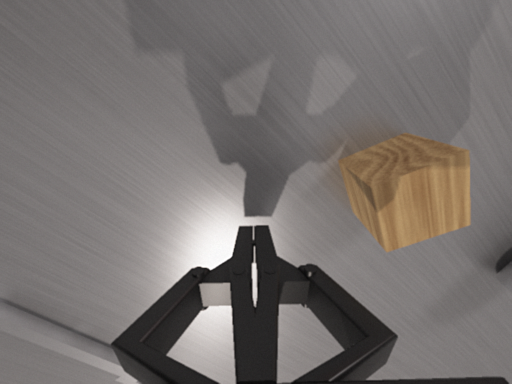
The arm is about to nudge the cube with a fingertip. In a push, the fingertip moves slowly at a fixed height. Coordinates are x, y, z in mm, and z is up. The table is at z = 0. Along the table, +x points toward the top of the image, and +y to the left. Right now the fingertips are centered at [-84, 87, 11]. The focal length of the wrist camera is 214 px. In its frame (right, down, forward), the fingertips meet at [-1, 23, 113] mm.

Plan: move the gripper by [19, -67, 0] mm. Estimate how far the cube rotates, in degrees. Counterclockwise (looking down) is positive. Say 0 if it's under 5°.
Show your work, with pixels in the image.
The push goes from [253, 234] to [388, 201].
In the image, it goes mostly right.
The center of mass is at [396, 188]. Projected to the push's height, it's at [388, 183].
The push's line passes below the center of mass.
Pushing right, below the center of mass, turns it counterclockwise.
Answer: 58

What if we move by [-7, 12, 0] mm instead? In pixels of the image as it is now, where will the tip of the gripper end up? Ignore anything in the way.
[231, 246]

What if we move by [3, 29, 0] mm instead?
[197, 230]
